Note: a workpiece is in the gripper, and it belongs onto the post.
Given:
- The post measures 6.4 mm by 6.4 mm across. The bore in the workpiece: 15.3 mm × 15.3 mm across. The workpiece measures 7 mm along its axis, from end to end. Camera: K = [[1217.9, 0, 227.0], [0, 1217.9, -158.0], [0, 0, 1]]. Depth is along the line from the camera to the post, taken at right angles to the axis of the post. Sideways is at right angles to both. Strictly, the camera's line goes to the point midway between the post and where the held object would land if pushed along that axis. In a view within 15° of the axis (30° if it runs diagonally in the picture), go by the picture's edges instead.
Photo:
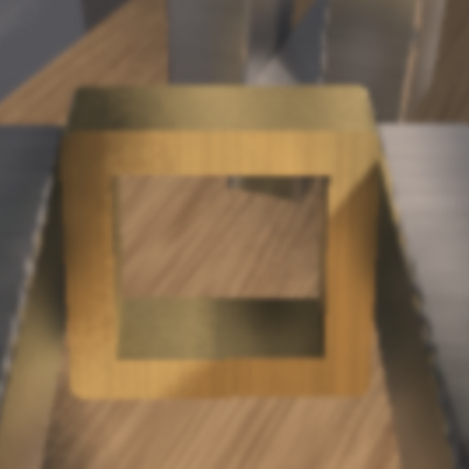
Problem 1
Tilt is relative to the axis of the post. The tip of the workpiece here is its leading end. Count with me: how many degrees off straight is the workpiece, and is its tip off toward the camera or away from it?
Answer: 10 degrees, away from the camera.

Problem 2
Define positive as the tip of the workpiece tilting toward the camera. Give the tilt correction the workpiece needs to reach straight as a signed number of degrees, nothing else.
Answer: 10

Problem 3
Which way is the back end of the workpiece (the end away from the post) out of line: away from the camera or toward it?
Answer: Toward it

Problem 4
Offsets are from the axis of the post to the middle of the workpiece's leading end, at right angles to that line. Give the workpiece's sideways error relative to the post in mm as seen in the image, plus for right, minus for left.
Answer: -0.8 mm

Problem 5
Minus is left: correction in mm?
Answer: 0.8 mm

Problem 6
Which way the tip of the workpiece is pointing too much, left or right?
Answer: It points too much to the left.
